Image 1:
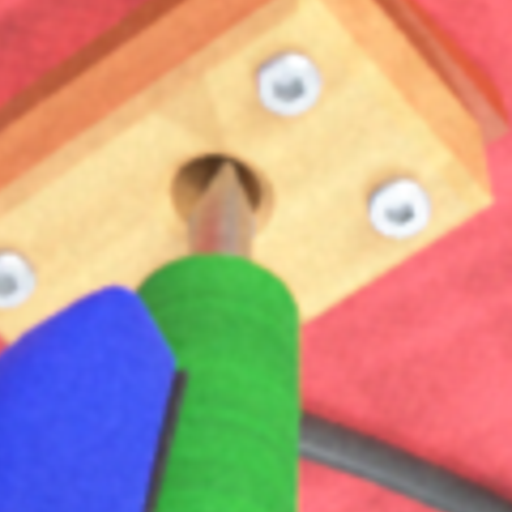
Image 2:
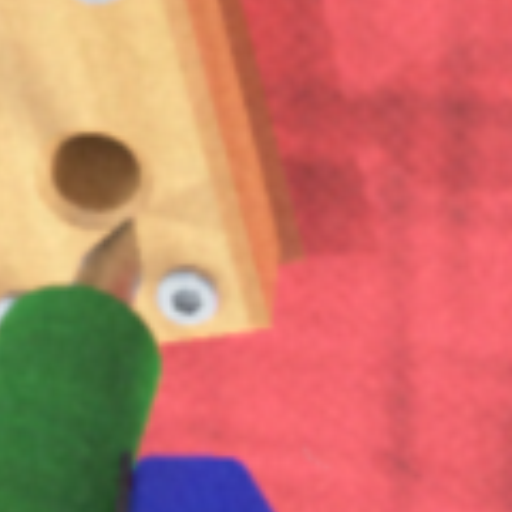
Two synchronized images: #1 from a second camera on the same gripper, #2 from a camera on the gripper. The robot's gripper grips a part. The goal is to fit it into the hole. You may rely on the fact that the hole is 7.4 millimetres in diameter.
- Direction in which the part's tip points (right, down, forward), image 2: [0.15, -0.38, 0.91]
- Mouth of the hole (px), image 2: (93, 179)
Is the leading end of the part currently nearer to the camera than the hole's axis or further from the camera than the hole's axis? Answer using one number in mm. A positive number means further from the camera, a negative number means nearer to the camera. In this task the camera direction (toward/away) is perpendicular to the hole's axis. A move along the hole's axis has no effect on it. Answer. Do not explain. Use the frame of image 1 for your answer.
-4
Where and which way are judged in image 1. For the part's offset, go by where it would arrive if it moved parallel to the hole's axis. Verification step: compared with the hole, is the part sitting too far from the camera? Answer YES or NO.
NO
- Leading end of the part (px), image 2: (131, 221)
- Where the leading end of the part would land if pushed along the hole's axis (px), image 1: (228, 157)
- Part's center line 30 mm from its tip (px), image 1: (202, 449)
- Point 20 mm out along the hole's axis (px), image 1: (196, 360)
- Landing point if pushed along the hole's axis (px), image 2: (133, 211)
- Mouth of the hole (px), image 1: (214, 200)
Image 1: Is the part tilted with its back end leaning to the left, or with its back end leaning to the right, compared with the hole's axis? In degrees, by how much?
Right, 1°
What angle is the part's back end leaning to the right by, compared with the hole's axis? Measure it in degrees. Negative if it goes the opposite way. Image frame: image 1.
1
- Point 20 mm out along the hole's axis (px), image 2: (44, 330)
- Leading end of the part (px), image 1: (227, 166)
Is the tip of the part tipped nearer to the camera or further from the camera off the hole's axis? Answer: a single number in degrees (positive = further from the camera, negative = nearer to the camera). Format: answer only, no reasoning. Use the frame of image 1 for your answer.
-4
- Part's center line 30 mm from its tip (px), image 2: (33, 469)
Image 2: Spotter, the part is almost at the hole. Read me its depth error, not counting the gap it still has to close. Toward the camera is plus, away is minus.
-2 mm
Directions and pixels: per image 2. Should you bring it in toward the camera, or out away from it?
In toward the camera
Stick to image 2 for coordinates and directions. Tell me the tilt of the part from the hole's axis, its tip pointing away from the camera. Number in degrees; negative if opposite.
0
